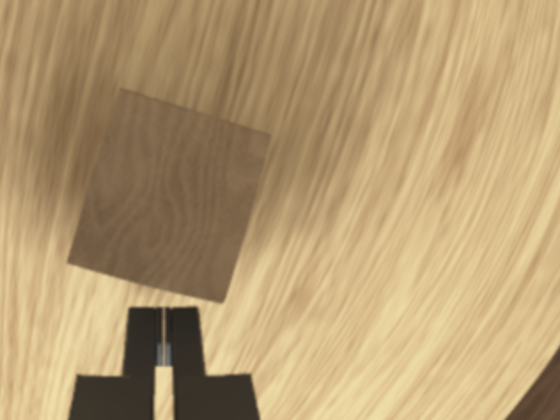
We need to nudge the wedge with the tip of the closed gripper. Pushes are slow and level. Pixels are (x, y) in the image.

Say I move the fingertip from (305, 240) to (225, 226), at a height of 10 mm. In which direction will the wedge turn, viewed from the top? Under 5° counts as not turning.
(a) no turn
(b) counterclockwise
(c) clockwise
a
